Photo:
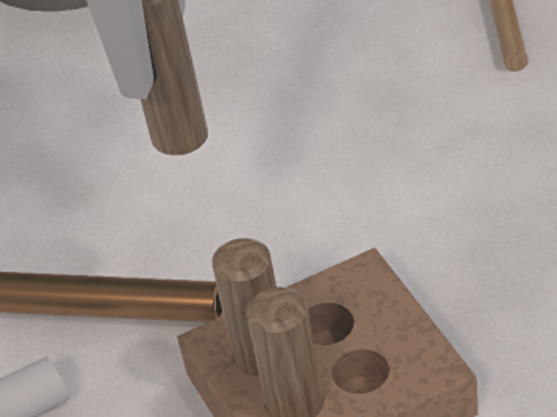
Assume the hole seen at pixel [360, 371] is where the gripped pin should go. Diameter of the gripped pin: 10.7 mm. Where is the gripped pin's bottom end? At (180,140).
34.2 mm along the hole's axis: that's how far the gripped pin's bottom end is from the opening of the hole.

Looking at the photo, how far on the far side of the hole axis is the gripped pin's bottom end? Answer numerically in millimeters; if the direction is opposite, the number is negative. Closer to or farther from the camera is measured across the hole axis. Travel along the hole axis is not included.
34.3

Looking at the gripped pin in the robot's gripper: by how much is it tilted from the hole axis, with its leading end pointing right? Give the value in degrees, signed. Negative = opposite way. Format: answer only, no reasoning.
1

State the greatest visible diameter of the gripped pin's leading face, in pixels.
45 px

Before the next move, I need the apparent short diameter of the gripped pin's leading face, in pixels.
30 px

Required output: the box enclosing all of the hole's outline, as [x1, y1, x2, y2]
[332, 349, 389, 393]

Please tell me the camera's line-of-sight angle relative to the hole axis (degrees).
39 degrees

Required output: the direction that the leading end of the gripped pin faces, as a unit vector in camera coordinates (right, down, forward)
[0.04, 0.63, 0.78]

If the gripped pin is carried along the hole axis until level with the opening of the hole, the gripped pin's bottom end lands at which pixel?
(209,265)

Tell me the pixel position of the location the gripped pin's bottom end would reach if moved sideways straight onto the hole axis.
(343,247)

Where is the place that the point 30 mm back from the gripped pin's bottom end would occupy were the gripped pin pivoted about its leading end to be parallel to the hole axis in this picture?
(150,10)
